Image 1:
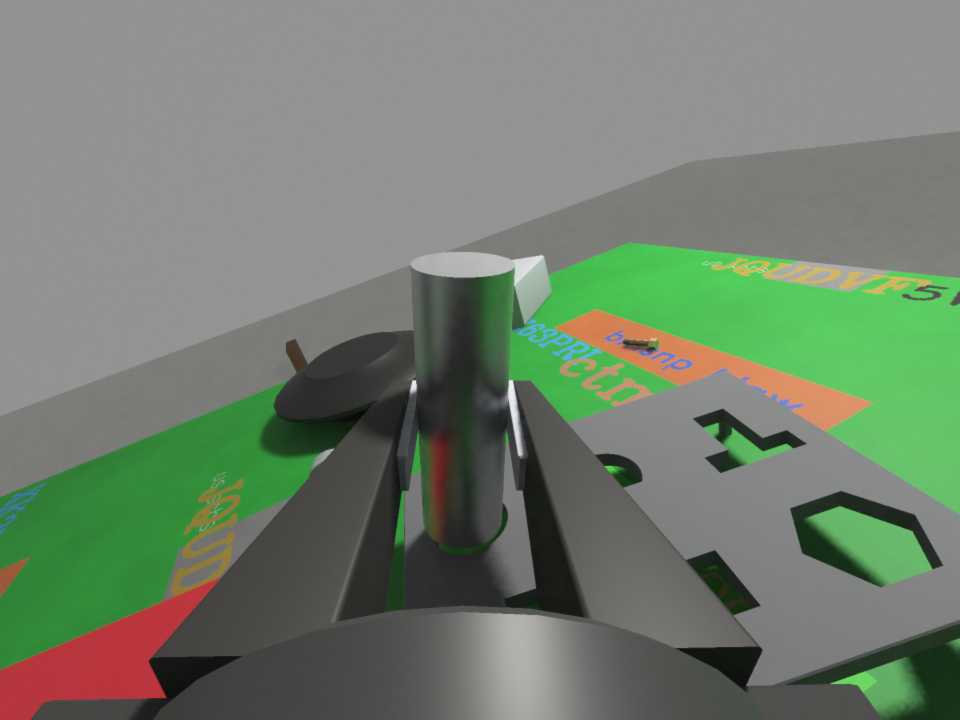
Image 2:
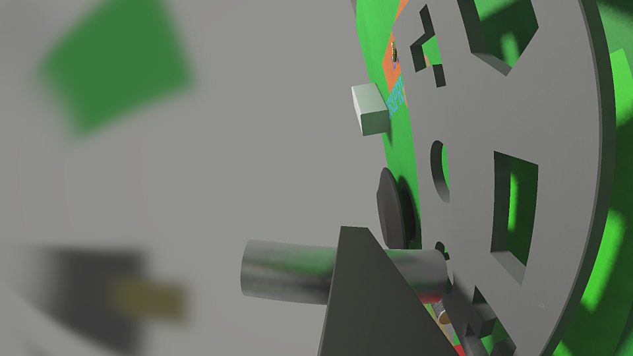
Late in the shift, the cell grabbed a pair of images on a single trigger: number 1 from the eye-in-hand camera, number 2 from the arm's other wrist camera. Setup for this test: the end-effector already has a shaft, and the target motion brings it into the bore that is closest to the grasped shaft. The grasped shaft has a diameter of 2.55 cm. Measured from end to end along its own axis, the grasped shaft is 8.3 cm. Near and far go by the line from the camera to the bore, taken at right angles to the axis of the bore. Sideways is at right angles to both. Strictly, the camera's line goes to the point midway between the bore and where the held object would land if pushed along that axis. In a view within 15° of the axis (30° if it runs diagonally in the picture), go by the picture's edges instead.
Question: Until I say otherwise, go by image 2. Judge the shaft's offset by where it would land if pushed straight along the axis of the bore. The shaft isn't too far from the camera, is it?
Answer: No, it isn't.
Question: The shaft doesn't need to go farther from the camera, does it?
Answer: Yes, it does.
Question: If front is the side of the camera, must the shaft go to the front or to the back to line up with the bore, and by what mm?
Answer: To the back, 1.2 mm.
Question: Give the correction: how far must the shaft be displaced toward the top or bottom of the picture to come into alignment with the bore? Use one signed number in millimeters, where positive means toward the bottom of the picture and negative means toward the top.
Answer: -2.8 mm
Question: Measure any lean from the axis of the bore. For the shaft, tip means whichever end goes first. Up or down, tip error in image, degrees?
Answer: Down 10.3°
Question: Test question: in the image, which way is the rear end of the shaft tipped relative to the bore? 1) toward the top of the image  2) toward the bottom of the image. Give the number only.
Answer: 1
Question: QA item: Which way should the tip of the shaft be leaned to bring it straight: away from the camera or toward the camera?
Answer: The tip should be leaned 13.3° toward the camera.
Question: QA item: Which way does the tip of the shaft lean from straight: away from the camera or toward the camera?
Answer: The tip leans 13.3° away from the camera.
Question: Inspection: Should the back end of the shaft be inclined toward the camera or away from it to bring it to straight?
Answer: The back end should be inclined 13.3° away from the camera.
